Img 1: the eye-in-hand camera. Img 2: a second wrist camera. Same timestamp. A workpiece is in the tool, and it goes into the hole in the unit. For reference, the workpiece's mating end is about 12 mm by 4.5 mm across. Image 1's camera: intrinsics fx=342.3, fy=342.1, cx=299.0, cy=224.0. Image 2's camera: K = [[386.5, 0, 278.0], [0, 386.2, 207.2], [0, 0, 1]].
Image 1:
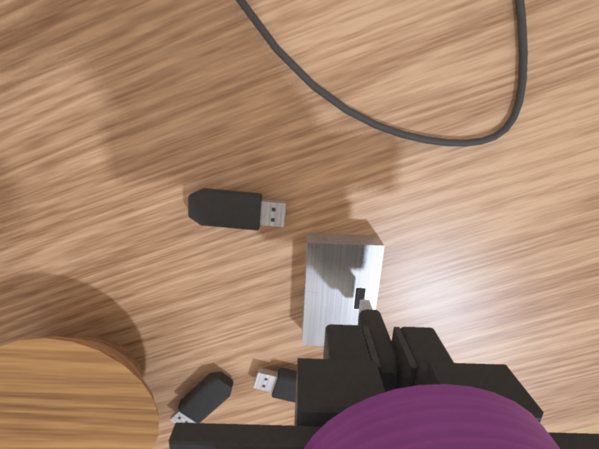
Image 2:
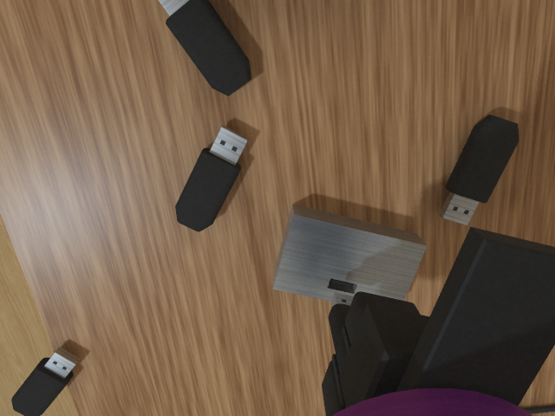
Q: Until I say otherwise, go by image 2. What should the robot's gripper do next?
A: It's lined up and straight, so guide it straight in.
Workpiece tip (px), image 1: (363,310)
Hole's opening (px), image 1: (359,298)
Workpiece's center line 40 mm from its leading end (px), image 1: (382,372)
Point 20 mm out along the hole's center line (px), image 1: (367,322)
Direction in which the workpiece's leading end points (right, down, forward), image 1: [0.00, -0.34, 0.94]
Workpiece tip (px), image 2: (346,298)
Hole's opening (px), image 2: (342,286)
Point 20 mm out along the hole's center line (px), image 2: (350,312)
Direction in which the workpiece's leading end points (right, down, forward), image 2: [-0.01, -0.34, 0.94]
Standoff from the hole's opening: 0.0102 m
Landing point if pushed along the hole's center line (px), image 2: (342,286)
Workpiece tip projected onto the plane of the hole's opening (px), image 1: (359,298)
